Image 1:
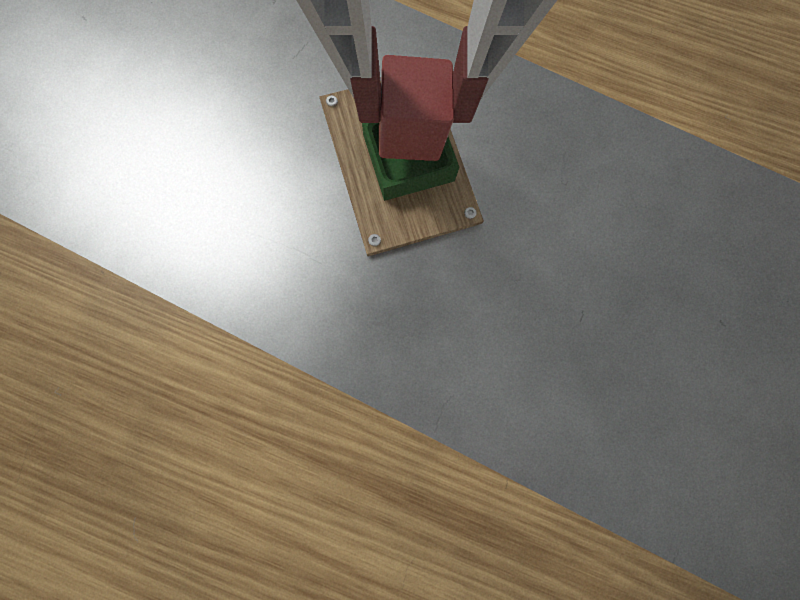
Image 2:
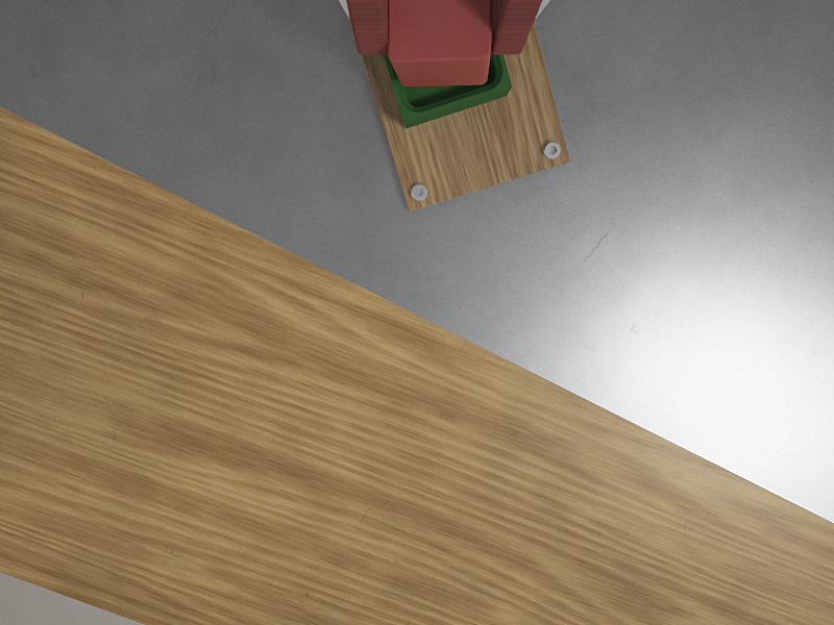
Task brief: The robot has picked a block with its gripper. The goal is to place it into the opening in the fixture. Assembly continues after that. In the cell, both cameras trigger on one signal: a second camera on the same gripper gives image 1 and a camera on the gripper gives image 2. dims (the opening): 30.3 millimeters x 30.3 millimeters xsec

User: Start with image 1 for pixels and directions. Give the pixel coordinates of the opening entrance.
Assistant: (410, 142)

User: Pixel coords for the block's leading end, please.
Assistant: (409, 132)

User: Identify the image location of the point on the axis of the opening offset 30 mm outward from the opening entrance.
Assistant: (414, 97)

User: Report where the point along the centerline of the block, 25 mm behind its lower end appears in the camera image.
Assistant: (417, 92)

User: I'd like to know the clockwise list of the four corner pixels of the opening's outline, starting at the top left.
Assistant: (369, 122), (430, 106), (450, 162), (388, 179)

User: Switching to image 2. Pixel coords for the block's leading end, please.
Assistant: (444, 39)

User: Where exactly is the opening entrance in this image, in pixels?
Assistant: (441, 47)

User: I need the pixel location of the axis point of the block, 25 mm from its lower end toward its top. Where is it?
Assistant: (439, 8)

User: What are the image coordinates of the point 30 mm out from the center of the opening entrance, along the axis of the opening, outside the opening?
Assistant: (443, 13)

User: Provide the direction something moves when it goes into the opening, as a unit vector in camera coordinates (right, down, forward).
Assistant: [0.03, -0.17, 0.98]

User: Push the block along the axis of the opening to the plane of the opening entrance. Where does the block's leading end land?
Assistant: (443, 47)

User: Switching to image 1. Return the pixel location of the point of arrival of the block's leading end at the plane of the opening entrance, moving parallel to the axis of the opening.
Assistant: (408, 142)

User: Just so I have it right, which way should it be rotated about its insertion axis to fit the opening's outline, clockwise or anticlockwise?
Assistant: Anticlockwise

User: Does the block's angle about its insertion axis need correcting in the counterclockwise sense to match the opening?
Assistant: Yes.

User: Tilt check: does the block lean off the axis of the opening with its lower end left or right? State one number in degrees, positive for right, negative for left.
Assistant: -4

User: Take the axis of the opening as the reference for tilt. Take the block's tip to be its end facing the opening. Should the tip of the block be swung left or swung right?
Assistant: It should be swung right.

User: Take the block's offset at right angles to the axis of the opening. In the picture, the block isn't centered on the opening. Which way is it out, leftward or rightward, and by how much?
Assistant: Leftward, 0.7 mm

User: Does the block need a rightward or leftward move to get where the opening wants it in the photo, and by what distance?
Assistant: Rightward, 0.7 mm

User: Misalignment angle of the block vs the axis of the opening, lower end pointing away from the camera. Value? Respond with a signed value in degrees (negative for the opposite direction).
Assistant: 0

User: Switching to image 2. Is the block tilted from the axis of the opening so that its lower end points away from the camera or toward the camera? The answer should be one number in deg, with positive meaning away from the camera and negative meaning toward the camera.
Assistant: 0
